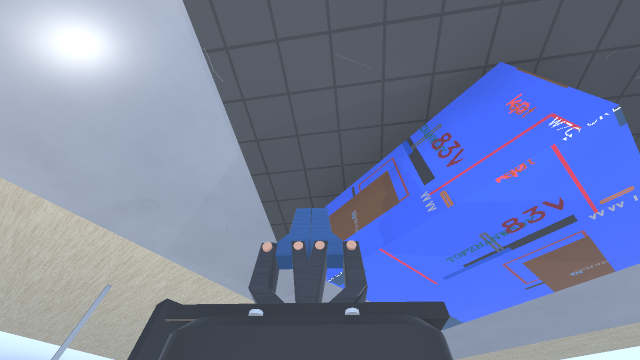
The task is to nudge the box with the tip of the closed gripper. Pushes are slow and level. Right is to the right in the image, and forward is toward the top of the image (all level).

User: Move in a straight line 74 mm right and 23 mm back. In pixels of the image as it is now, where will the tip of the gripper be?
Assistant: [426, 240]

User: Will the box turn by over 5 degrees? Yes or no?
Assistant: No

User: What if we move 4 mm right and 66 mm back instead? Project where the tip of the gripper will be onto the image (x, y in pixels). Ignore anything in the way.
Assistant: [319, 275]
